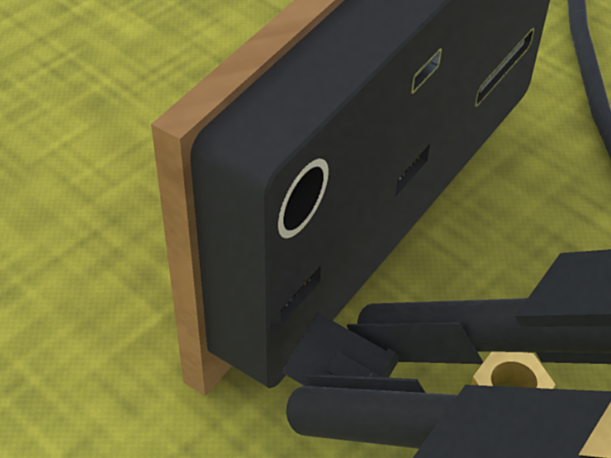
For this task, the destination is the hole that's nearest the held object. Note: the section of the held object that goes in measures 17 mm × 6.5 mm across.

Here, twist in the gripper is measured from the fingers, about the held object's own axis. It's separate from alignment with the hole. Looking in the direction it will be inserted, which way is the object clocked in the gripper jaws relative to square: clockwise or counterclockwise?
Counterclockwise
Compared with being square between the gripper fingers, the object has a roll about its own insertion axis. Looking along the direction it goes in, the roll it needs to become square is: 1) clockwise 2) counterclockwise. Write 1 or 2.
1
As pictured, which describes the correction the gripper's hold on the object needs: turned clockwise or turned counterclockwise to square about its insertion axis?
It needs to be turned clockwise.
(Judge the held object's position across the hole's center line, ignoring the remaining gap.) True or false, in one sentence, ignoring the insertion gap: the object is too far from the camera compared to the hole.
False, it is not too far from the camera.
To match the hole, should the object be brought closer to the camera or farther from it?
Farther
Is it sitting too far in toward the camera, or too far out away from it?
Too far in toward the camera
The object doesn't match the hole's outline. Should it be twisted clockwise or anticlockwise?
clockwise
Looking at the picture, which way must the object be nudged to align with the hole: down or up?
Up
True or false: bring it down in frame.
False
